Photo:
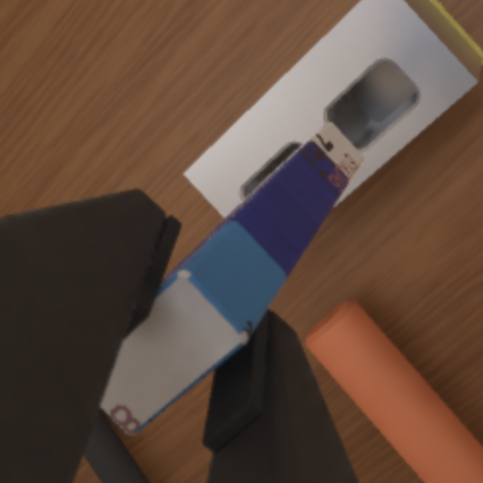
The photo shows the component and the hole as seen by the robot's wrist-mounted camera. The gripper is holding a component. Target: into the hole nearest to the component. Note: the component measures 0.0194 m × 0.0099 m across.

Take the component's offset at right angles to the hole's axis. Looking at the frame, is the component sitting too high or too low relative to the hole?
Too high
